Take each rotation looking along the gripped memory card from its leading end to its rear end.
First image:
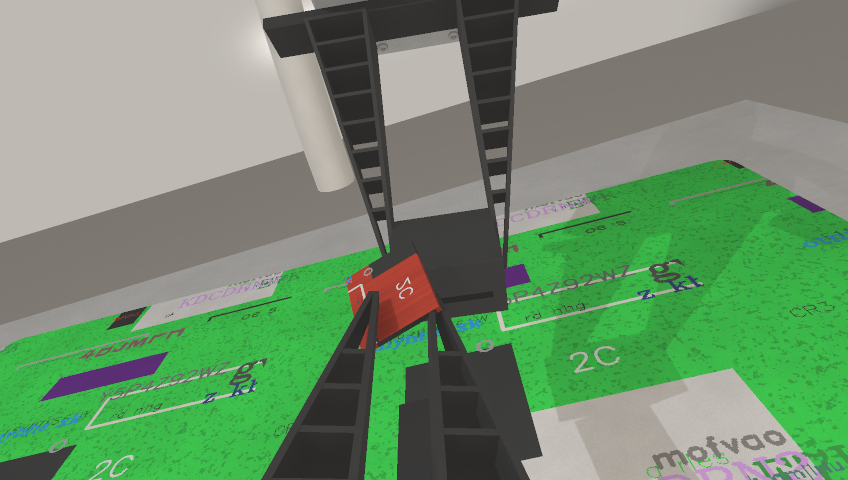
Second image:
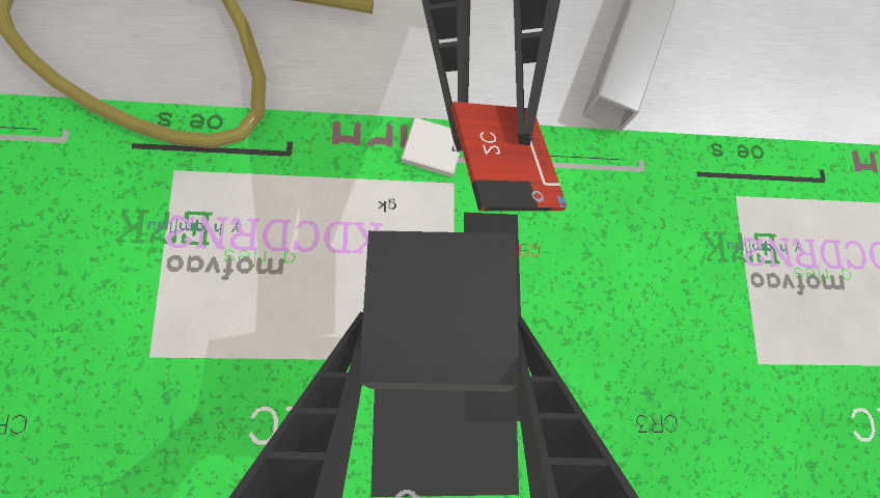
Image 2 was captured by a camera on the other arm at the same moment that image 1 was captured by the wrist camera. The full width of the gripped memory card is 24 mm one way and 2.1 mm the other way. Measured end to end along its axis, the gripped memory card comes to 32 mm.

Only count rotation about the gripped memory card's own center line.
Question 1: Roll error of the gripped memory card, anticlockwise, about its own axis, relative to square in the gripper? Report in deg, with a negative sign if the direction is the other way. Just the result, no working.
-31
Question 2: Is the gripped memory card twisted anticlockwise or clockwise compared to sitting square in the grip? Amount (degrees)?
31 degrees clockwise
